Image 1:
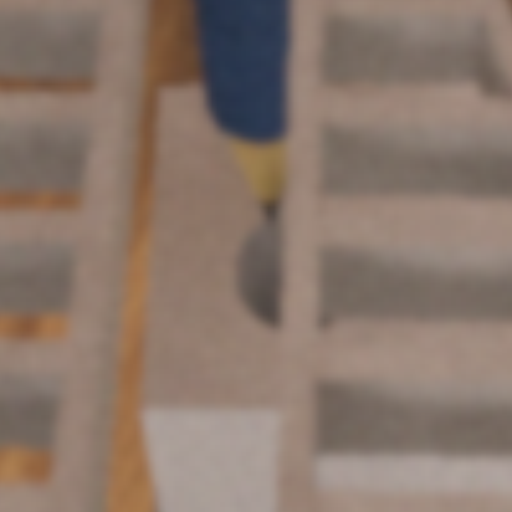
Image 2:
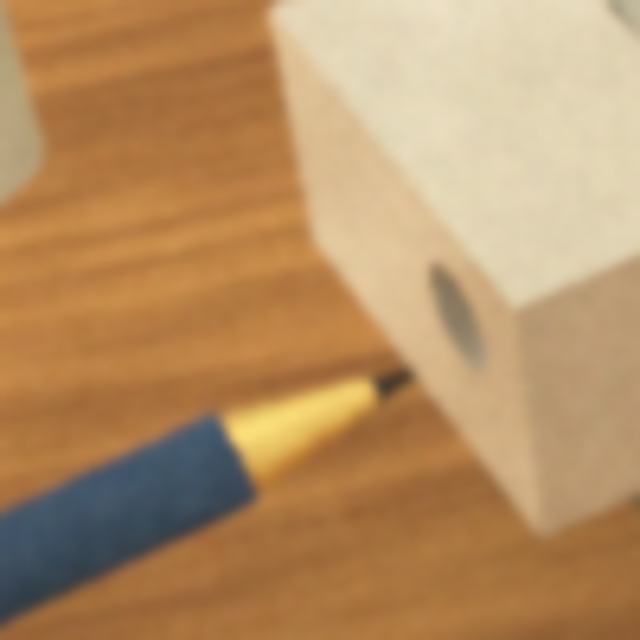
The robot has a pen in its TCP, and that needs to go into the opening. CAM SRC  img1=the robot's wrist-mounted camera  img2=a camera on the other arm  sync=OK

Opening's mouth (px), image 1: (298,270)
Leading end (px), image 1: (271,216)
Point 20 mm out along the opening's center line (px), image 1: (290,147)
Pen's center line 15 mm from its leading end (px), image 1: (263,115)
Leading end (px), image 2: (415,371)
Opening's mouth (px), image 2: (457,317)
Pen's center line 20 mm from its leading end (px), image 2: (214,467)
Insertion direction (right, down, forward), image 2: [0.87, -0.42, 0.27]
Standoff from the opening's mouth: 5.6 mm
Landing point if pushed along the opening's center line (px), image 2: (470,346)
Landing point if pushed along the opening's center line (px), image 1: (273,249)
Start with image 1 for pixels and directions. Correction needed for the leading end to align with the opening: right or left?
Right
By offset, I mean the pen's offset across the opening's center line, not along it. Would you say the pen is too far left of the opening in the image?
Yes
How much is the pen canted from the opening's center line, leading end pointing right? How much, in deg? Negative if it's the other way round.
-0.2
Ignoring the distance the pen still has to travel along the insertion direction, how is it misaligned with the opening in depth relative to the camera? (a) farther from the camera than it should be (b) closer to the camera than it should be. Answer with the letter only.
a
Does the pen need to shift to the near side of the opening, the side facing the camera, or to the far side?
near
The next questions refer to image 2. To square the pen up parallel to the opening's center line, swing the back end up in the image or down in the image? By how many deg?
1.4° up
